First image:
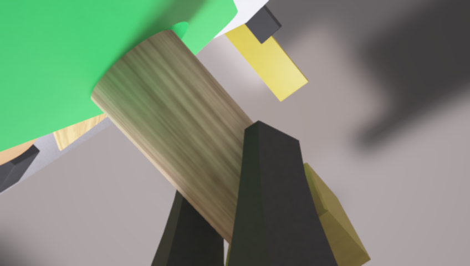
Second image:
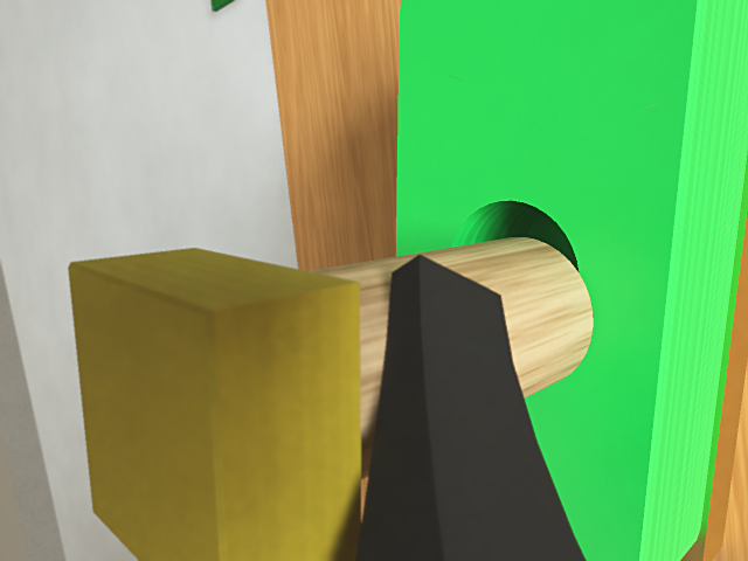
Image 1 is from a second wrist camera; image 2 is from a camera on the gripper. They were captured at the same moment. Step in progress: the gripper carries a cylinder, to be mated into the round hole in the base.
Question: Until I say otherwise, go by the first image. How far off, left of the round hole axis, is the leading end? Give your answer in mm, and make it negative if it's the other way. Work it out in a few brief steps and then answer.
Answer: Leading end at x=134, y=66, round hole at x=150, y=57
Gap along the axis ≈ 0.3 mm
Pushed straight in, it lands at x=134, y=65
Its miss has a component of 18.0 px left
Scale that way ≈ 3.86 px/mm
Offset = 18.0 / 3.86 = 4.7 mm
Answer: 4.7
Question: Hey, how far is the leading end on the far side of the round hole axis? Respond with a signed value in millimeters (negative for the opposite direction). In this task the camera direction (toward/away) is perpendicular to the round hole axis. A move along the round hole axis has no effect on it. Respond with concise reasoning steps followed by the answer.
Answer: The first image: leading end at x=134, y=66, round hole at x=150, y=57
The second image: leading end at x=521, y=312, round hole at x=508, y=276
Let g be the gap along the axis, d the offset away from the first image's camera, and s the offset to the right in the first image
s ≈ -4.6 mm
In the first image it looks -0.7 mm out along the axis: 0.98 g + 0.21 d + 0.01 s = -0.7
In the second image it looks 6.5 mm across the axis (down is positive): -0.81 d - 0.59 s = 6.5
Solving: g = 0.3 mm, d = -4.7 mm
Answer: -4.7
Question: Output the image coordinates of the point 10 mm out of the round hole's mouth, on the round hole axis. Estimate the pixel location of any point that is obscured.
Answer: x=175, y=85
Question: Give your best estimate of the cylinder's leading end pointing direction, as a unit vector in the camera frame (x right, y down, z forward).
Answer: [-0.66, -0.74, -0.13]
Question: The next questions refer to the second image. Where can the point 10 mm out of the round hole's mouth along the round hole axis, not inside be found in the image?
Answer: x=474, y=284
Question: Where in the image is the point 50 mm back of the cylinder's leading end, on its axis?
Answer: x=290, y=386
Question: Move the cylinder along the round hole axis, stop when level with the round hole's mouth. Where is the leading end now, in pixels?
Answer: x=522, y=312
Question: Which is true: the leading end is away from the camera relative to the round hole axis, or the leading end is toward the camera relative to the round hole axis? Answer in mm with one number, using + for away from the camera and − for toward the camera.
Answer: -0.7
